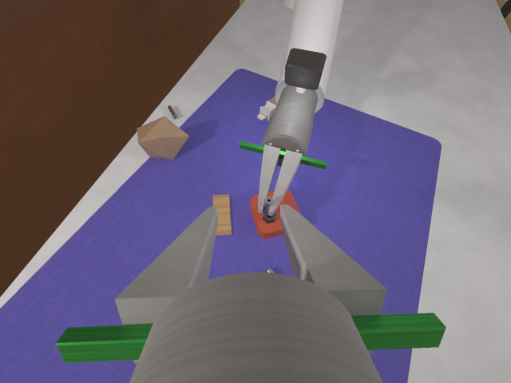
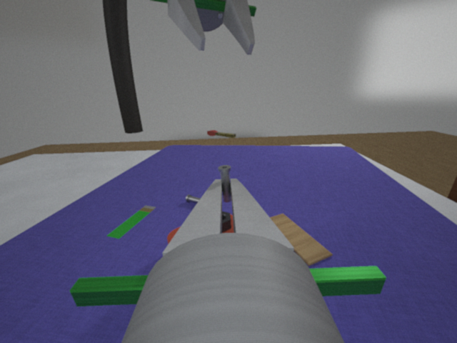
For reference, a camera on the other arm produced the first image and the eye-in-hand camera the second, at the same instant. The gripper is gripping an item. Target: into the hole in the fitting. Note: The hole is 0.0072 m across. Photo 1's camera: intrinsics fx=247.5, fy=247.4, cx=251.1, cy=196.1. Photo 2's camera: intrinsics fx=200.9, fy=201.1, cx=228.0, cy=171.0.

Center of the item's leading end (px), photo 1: (265, 211)
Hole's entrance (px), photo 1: (269, 214)
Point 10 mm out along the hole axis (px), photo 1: (270, 210)
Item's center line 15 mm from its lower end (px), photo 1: (267, 205)
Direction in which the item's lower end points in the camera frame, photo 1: [-0.09, 0.50, 0.86]
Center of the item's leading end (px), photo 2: (227, 200)
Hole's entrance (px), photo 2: (220, 216)
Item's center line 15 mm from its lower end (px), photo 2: (225, 182)
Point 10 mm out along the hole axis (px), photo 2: (220, 205)
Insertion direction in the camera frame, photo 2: [0.04, 0.92, 0.38]
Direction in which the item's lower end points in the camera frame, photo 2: [0.08, 0.92, 0.37]
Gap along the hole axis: 11 mm
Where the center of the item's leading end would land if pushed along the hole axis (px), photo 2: (228, 213)
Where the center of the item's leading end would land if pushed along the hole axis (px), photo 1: (264, 216)
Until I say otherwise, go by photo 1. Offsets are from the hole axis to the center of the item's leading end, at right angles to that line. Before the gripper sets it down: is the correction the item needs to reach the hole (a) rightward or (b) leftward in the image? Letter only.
a
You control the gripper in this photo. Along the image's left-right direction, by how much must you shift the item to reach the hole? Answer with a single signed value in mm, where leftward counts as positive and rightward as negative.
-6 mm
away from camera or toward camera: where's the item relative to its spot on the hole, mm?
toward camera, 4 mm
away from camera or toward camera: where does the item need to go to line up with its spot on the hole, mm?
away from camera, 4 mm
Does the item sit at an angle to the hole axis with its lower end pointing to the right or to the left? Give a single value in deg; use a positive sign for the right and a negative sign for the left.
-2
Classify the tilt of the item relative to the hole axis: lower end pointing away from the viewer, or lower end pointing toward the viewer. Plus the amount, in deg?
0°
